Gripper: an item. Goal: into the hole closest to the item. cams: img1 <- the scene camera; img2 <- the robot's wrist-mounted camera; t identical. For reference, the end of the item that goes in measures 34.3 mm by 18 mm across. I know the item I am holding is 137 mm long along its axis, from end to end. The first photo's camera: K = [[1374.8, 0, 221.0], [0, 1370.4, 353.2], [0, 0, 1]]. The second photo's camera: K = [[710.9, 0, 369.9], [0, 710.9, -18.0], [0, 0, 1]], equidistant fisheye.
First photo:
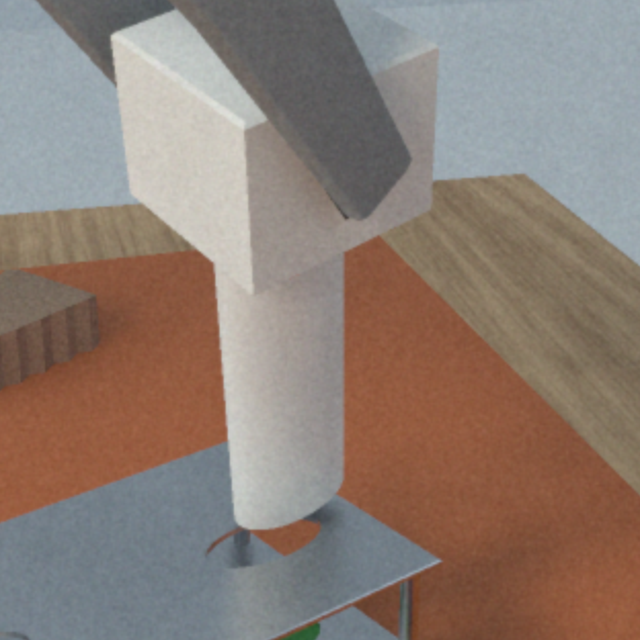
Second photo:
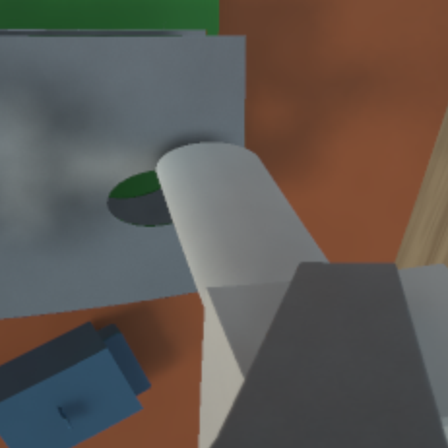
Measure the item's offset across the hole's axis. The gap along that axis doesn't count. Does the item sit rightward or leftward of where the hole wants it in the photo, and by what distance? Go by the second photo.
Rightward, 16 mm
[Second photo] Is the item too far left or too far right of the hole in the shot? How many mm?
Right, 16 mm
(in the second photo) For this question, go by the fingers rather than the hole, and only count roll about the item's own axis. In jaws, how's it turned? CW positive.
+3.9°
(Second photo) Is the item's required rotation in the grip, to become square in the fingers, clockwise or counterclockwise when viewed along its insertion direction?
Counterclockwise
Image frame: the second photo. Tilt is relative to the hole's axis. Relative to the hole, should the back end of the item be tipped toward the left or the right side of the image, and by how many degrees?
Toward the right side, 11.3 degrees
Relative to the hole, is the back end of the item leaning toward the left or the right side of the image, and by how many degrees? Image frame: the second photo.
Toward the left side, 11.3 degrees
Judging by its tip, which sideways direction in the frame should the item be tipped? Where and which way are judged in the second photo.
Left
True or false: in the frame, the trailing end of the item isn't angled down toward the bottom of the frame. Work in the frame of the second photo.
False
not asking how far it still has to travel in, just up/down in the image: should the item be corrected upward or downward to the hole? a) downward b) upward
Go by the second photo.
a
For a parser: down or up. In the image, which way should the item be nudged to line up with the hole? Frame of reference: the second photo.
down
